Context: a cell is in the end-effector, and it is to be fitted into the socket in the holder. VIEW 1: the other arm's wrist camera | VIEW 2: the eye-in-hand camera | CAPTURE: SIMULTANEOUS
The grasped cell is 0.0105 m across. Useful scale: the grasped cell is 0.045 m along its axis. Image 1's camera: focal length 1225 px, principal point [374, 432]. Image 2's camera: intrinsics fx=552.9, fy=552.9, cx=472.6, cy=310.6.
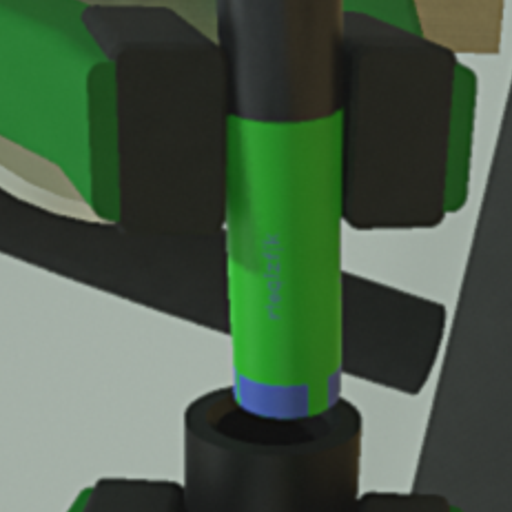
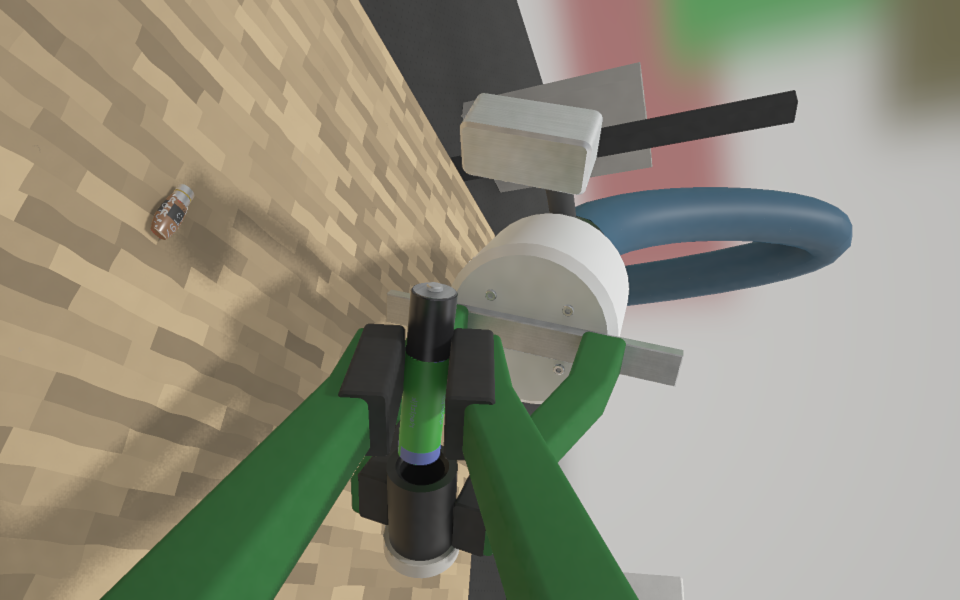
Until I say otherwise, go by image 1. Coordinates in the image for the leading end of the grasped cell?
[287, 394]

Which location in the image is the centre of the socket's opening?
[273, 416]

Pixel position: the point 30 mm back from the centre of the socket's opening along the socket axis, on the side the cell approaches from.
[280, 113]

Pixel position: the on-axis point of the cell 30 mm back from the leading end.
[281, 90]

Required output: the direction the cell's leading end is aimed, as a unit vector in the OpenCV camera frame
[-0.02, 0.86, 0.51]

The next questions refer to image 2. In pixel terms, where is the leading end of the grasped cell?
[418, 452]

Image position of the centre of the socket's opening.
[422, 465]

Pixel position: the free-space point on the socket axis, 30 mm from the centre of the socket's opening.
[423, 366]

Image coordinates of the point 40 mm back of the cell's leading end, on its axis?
[432, 306]

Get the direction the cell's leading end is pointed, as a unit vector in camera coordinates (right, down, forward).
[-0.12, 0.91, 0.39]

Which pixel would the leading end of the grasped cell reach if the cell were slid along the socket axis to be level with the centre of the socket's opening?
[418, 461]

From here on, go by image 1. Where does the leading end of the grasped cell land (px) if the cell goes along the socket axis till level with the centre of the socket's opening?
[287, 421]

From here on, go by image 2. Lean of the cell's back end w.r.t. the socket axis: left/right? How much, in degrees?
right, 4°

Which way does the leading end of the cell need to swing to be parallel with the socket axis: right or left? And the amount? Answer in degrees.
right, 4°

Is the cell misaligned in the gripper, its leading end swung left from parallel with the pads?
yes

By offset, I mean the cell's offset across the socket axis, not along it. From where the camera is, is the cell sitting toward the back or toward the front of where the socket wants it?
back

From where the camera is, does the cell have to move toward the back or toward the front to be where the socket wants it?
front

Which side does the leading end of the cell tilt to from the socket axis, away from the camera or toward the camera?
toward

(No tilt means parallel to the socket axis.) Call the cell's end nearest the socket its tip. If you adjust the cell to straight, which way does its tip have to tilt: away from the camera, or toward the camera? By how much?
Away from the camera, 5 degrees
